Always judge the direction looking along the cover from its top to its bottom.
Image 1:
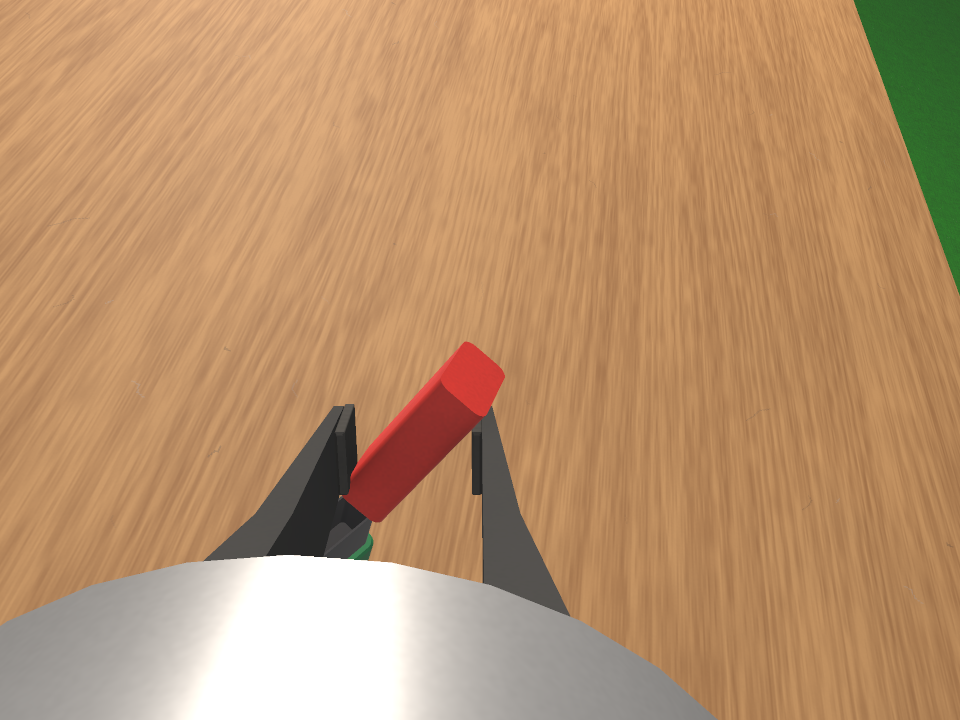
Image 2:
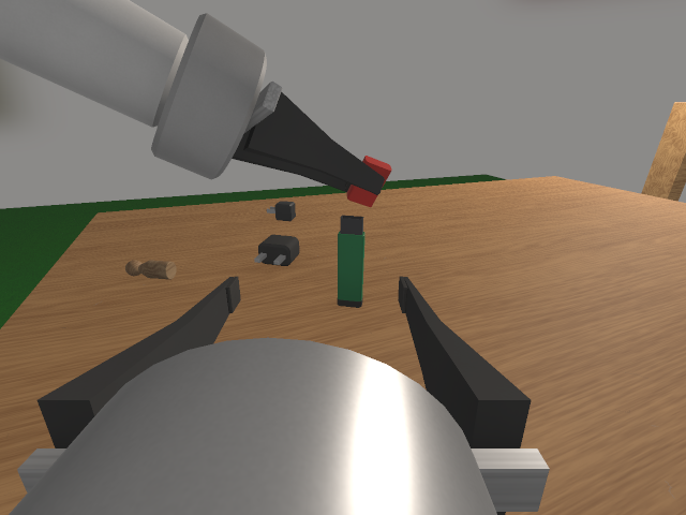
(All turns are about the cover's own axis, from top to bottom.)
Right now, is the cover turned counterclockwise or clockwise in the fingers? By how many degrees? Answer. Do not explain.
clockwise, 17°
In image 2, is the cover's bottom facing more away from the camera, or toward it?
away
